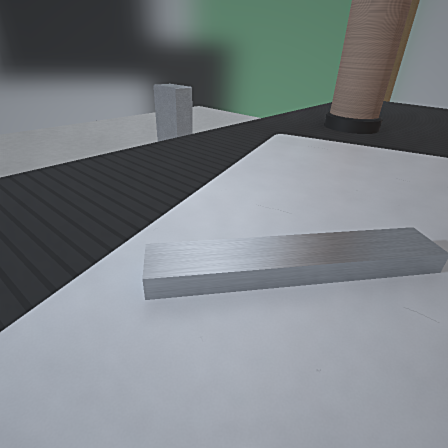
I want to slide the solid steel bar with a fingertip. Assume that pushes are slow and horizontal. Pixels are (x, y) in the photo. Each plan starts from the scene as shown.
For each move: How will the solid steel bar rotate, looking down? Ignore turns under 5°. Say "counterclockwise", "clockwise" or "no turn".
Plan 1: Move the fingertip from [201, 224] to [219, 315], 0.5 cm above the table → counterclockwise
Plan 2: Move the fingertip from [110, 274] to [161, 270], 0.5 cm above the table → no turn
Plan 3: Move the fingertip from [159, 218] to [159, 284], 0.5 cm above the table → counterclockwise
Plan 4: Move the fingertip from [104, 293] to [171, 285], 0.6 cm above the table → no turn
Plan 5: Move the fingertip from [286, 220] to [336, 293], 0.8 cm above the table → clockwise
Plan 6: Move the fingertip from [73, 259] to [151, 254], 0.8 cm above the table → no turn
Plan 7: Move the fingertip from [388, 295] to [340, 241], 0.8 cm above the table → counterclockwise
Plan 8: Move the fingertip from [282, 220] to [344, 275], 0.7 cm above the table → clockwise
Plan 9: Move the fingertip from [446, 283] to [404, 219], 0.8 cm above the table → counterclockwise
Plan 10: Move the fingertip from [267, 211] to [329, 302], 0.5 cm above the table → clockwise
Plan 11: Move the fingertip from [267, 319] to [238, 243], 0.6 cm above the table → clockwise
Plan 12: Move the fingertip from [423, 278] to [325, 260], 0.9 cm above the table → counterclockwise
